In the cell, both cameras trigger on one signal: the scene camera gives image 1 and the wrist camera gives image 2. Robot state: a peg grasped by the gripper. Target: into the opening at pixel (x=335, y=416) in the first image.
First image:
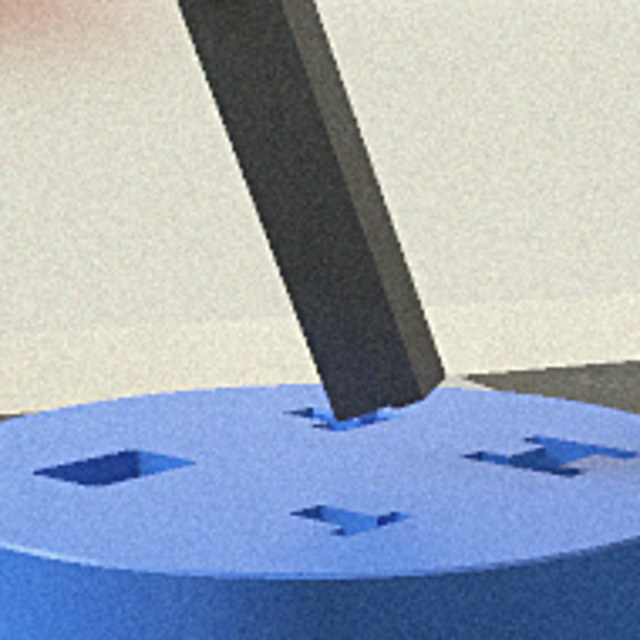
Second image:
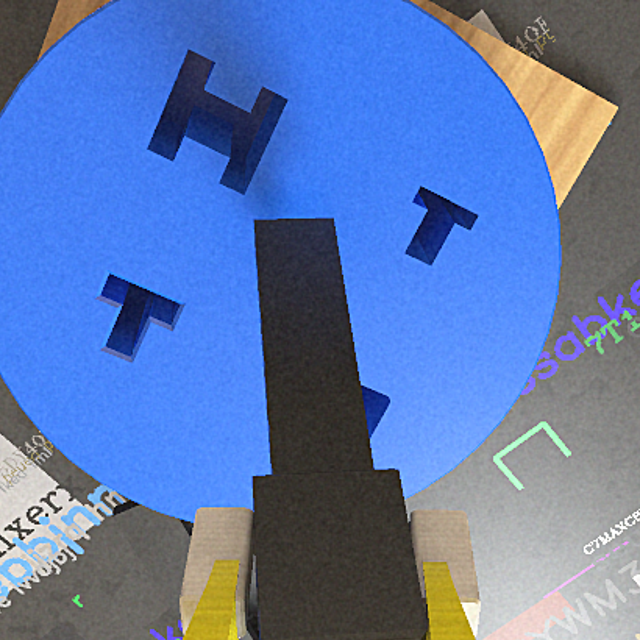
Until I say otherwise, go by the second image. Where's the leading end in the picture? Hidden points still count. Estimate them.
(293, 250)
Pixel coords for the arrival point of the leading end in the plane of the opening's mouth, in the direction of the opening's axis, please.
(292, 236)
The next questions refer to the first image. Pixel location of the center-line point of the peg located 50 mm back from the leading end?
(267, 73)
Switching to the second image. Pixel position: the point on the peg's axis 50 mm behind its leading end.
(313, 428)
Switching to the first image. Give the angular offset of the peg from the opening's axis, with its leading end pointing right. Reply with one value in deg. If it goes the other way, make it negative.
20
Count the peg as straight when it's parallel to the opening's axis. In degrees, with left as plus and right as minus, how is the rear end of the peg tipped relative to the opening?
+20°
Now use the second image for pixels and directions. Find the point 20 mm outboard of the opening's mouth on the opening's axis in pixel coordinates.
(120, 358)
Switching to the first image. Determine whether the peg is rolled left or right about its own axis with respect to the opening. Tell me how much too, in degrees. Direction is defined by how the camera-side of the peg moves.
Right, 26°
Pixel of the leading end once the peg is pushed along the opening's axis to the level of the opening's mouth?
(389, 468)
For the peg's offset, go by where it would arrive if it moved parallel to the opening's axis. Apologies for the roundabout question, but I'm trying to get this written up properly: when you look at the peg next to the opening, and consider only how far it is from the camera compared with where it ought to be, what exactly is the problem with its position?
It's too close to the camera
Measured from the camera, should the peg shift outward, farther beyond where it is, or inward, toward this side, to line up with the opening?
Outward
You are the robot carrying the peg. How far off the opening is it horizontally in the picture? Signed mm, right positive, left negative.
+8.8 mm
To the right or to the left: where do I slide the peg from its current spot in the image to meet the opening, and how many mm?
To the left, 8.8 mm
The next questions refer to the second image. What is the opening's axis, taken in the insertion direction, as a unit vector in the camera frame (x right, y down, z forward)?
[-0.09, -0.46, 0.88]
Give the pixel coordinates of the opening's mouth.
(131, 322)
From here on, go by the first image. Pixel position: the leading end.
(388, 404)
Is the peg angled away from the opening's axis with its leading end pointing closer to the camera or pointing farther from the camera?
Closer
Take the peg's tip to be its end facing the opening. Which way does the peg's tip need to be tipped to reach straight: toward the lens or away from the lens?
Away from the lens, by 3°.
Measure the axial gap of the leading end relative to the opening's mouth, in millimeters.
9.9 mm
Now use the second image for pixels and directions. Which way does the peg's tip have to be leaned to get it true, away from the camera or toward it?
Away
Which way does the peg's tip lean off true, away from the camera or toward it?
Toward
